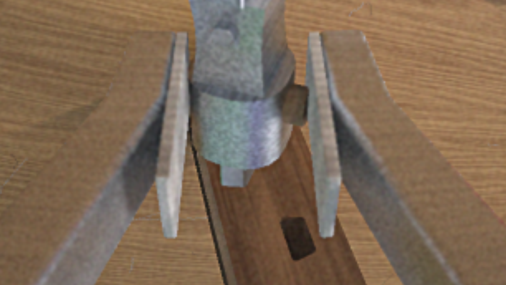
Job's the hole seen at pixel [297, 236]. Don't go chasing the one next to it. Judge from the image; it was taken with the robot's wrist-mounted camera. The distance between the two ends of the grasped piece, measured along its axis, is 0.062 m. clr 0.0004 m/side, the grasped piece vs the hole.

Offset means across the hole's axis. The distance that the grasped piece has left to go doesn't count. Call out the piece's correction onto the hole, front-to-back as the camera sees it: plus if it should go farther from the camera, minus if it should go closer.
-1.8 mm
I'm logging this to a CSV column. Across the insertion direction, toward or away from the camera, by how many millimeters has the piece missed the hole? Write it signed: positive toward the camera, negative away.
-1.8
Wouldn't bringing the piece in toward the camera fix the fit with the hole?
Yes
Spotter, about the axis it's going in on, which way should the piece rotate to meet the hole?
Counterclockwise
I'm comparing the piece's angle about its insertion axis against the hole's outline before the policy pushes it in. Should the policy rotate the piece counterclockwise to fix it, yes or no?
Yes.
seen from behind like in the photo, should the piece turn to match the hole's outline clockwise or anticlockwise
anticlockwise
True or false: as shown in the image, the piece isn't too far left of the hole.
False
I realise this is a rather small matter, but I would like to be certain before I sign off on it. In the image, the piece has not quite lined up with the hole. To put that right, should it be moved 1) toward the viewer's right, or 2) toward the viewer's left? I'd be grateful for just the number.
1
